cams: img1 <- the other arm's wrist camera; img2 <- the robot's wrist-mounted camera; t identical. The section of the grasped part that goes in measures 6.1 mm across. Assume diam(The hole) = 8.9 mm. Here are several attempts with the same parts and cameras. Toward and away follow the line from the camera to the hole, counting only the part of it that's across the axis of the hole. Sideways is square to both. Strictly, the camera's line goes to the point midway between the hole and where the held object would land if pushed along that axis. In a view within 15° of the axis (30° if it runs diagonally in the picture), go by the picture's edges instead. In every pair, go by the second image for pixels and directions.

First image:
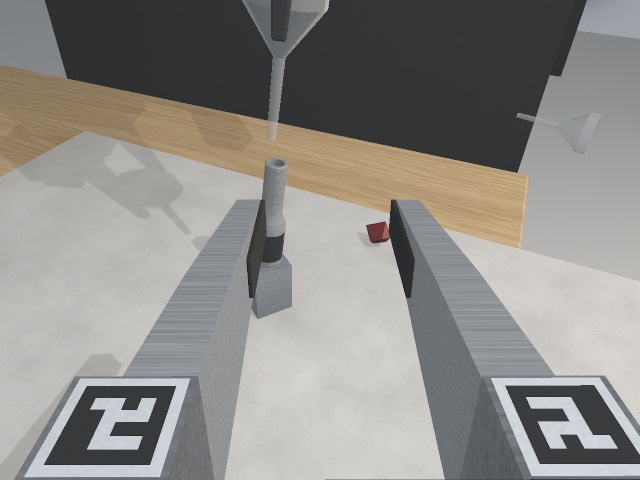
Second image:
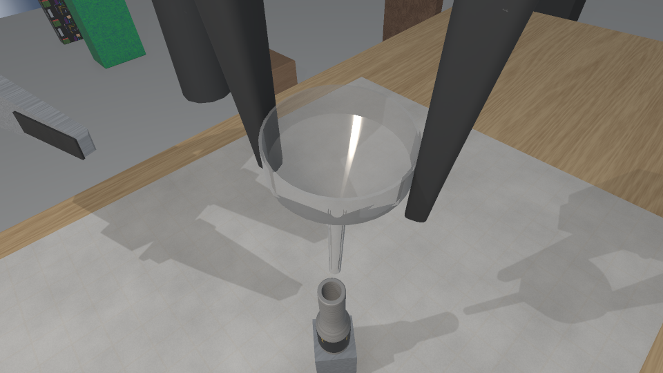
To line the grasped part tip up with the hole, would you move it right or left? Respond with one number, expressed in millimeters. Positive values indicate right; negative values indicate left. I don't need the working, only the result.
-1.8
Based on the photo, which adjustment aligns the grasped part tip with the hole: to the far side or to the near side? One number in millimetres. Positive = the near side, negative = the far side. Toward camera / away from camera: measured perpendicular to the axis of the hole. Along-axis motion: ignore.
+3.7

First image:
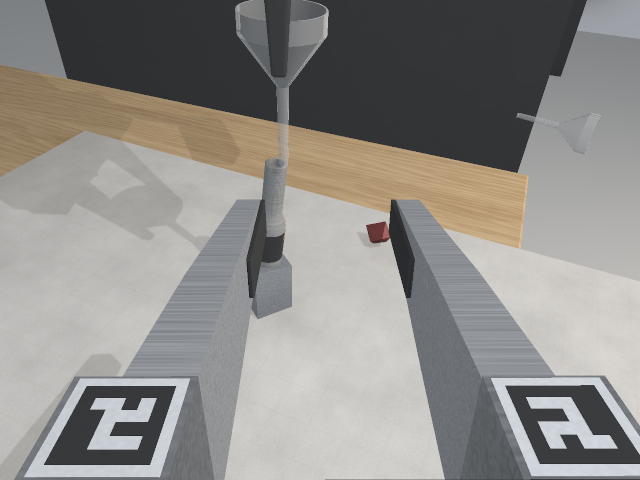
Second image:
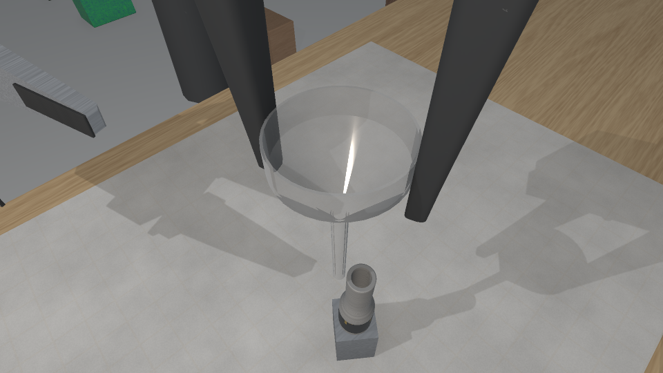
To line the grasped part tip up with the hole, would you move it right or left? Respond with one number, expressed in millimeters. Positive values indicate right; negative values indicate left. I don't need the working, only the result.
+9.4
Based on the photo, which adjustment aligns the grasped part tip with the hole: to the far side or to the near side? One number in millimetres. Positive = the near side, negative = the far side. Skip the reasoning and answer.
-1.2

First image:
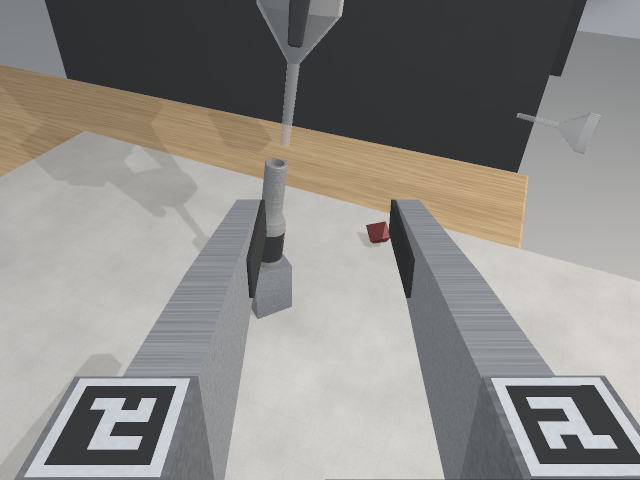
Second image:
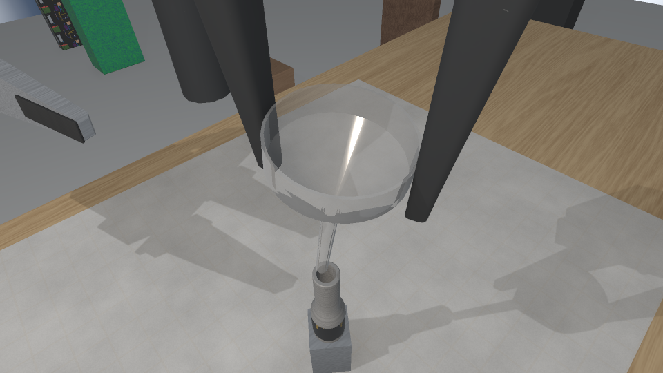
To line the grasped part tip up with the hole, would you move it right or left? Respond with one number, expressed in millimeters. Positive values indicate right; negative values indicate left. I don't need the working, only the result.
+1.8
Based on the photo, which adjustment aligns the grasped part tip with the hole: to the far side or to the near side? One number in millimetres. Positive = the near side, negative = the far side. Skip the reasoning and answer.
-2.9

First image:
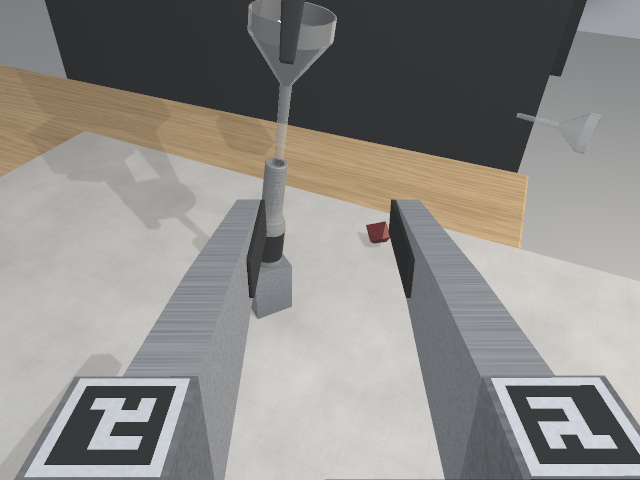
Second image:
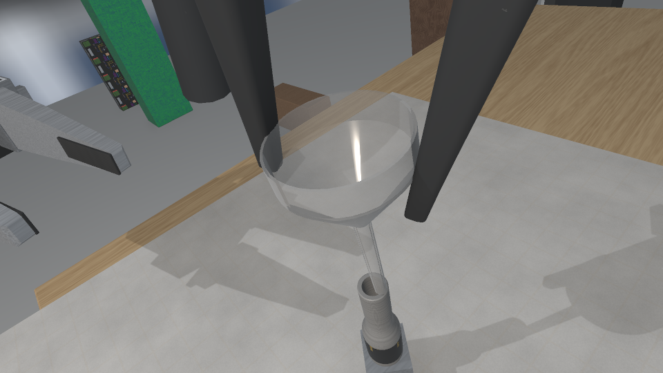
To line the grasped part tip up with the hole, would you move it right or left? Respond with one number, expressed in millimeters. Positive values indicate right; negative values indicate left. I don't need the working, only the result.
-3.1
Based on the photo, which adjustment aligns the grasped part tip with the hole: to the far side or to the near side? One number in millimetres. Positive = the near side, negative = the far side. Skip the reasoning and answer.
-2.7

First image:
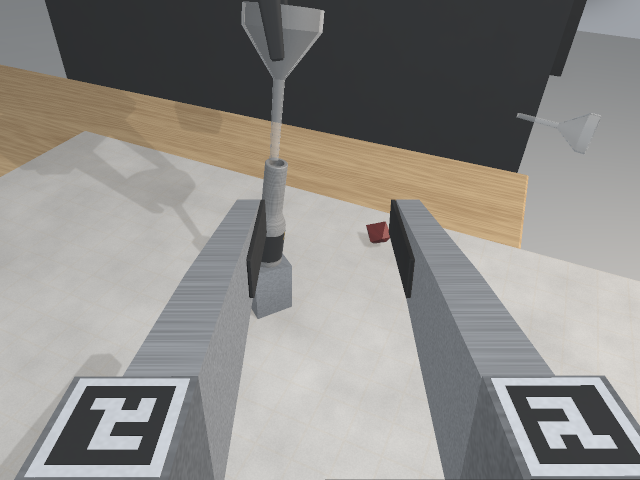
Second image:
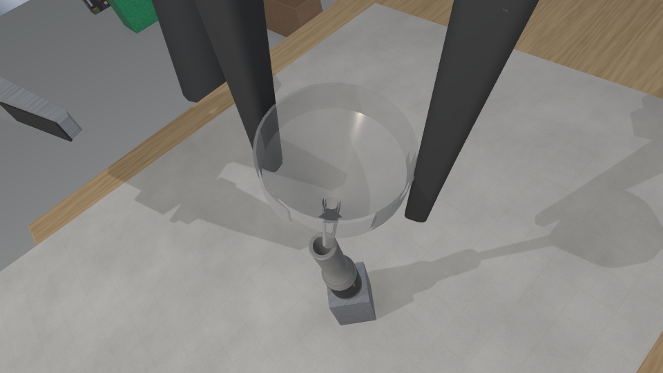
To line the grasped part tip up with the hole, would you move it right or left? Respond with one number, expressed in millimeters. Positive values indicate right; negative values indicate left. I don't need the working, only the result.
-2.6

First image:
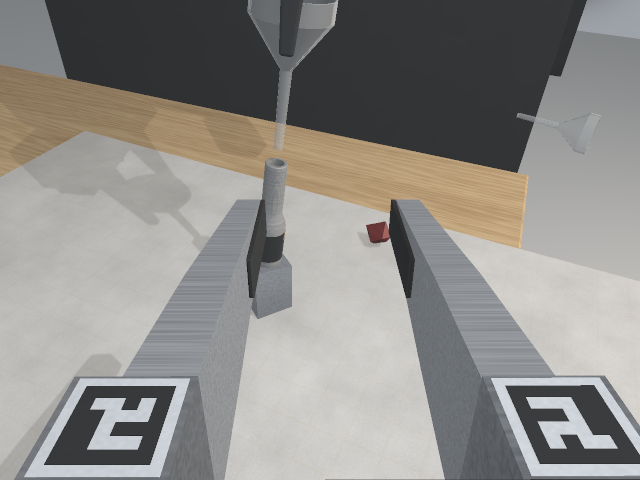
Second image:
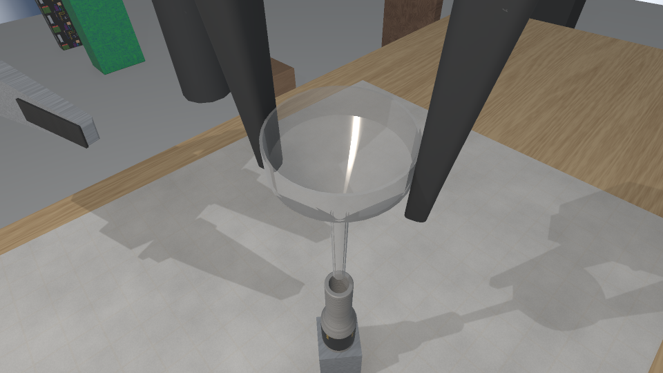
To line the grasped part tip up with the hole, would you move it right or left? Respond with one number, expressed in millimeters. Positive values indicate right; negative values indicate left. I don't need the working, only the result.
0.0
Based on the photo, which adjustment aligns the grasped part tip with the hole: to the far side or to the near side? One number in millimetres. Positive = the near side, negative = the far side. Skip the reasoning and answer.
0.0
